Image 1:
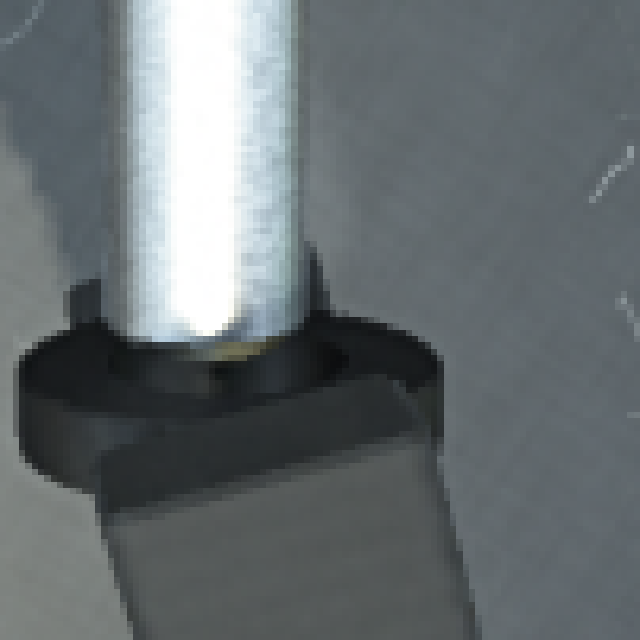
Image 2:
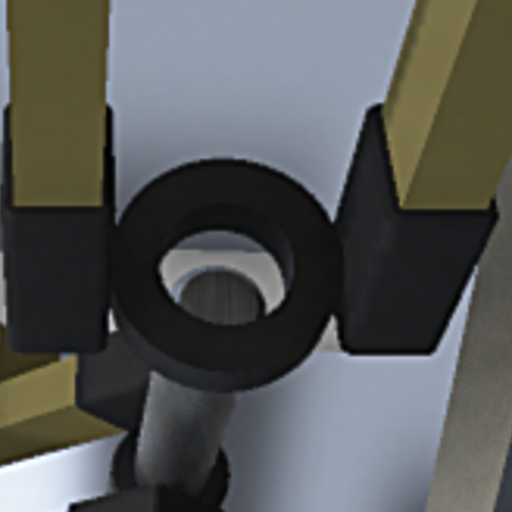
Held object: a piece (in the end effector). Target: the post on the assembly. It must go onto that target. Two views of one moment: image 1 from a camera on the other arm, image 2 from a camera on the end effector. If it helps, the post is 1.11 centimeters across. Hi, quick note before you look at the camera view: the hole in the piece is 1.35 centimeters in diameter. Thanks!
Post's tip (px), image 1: [205, 338]
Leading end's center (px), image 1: [225, 359]
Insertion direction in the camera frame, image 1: [-0.06, -0.95, -0.31]
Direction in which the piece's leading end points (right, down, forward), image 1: [-0.06, -0.95, -0.31]
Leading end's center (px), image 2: [219, 288]
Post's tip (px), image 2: [218, 305]
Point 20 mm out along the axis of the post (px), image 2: [253, 181]
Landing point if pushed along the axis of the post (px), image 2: [217, 295]
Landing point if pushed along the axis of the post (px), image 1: [225, 338]
